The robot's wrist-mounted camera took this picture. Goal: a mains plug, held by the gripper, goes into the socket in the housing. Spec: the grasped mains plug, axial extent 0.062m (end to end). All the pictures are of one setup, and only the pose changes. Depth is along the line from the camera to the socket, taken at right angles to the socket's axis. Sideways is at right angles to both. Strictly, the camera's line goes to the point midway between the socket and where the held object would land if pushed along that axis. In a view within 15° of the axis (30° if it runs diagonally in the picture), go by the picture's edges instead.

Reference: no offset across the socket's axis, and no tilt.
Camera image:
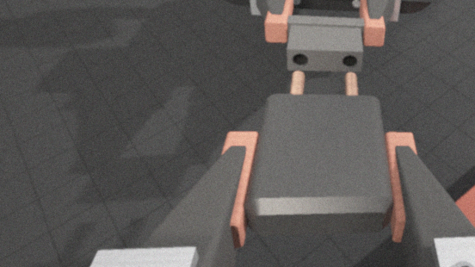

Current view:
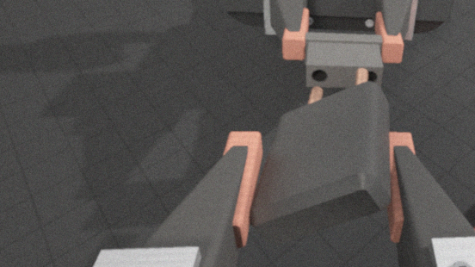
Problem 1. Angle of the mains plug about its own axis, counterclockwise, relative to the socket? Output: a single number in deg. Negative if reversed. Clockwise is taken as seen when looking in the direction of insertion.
31
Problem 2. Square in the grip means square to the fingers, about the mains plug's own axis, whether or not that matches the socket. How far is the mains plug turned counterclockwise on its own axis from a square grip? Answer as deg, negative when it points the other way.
31

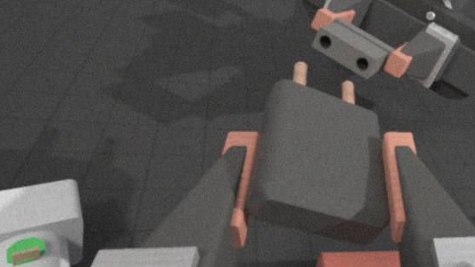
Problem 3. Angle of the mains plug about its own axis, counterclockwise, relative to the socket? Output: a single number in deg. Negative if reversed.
-6
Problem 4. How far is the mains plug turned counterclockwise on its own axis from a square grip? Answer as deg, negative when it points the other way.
-25

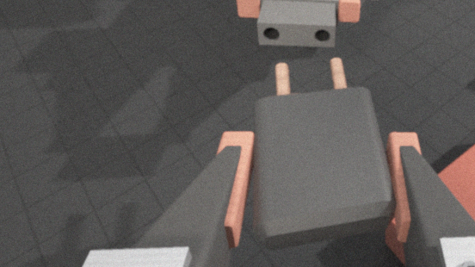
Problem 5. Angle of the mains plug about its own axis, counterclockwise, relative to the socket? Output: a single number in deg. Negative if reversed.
4
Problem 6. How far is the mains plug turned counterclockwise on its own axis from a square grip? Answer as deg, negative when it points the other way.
3

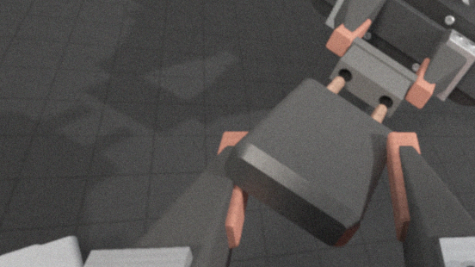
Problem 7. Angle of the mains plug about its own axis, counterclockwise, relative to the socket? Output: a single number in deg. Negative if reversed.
0
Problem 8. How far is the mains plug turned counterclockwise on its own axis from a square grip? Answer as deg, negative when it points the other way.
-26
